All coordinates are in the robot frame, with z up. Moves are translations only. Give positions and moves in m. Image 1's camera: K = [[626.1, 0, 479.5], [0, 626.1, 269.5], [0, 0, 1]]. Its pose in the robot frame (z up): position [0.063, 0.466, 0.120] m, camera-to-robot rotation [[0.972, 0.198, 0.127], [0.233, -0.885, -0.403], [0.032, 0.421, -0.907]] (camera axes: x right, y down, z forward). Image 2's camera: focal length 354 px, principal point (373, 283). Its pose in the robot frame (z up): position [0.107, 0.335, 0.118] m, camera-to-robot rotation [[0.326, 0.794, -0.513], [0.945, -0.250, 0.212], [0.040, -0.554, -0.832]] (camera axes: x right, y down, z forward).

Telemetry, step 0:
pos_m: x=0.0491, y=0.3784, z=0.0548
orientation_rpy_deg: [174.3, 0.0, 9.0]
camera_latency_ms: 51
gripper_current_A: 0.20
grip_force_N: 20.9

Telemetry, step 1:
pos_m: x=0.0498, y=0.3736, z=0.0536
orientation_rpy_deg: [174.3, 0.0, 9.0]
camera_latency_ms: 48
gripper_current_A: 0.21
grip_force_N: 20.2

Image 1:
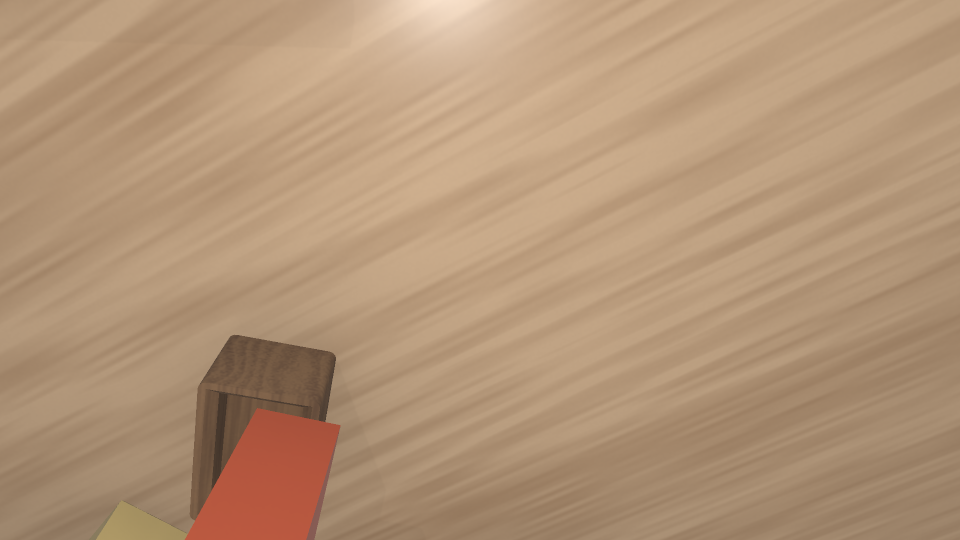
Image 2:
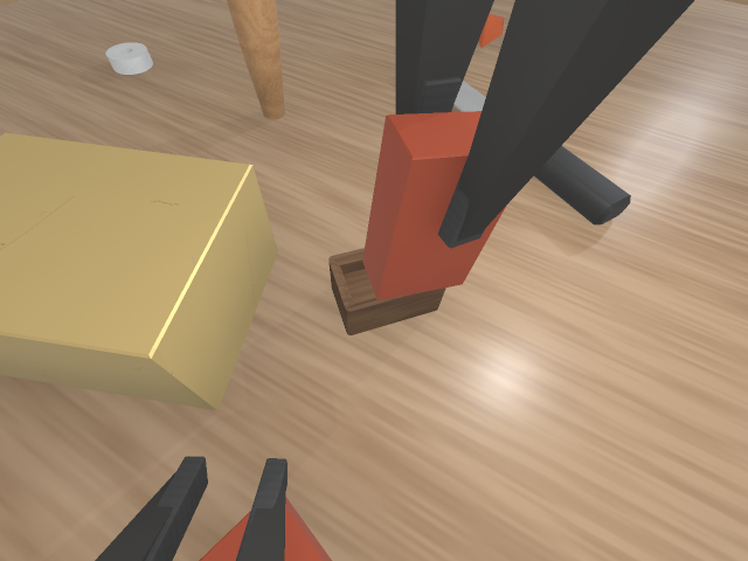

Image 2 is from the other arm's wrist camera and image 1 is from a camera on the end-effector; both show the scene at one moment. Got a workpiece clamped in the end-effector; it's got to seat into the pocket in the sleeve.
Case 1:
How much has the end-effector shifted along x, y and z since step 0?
x=0.0007, y=-0.0048, z=-0.0012
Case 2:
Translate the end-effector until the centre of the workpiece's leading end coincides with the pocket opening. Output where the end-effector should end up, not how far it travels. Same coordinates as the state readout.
x=0.0414, y=0.3689, z=0.0464
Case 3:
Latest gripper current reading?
0.21 A
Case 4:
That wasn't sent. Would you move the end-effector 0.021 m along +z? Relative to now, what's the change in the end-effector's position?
x=0.0000, y=0.0000, z=0.0210
